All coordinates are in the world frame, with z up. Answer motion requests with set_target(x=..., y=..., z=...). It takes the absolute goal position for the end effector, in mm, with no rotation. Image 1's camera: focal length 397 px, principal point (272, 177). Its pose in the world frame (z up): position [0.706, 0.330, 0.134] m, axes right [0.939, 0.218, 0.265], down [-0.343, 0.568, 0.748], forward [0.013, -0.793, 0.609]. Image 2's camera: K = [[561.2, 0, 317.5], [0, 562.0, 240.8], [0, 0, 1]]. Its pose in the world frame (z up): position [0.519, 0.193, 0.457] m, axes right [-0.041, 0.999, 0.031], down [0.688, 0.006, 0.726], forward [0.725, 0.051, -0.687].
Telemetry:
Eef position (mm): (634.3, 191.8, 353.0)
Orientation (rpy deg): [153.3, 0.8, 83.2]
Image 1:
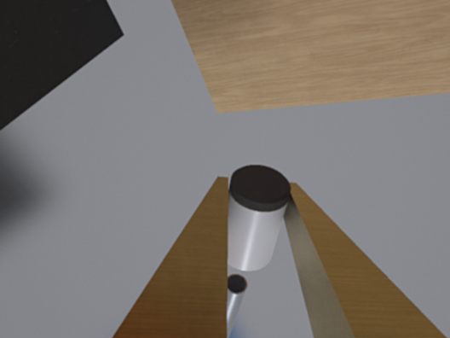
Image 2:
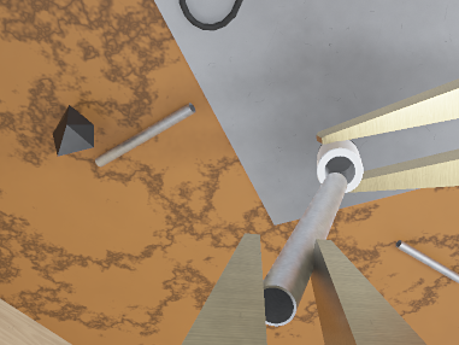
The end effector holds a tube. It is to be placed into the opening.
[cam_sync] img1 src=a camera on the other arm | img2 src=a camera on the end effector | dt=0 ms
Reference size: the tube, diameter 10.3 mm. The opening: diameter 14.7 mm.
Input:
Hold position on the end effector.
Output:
set_target(x=634.3, y=191.8, z=353.0)
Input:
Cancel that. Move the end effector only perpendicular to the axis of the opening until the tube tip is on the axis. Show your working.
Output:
Now at (634.3, 191.8, 353.0)
Move by (-0.2, 2.6, 0.1)
x: 634.3 - 0.2 = 634.1
y: 191.8 + 2.6 = 194.4
z: 353.0 + 0.1 = 353.1
So: set_target(x=634.1, y=194.4, z=353.1)
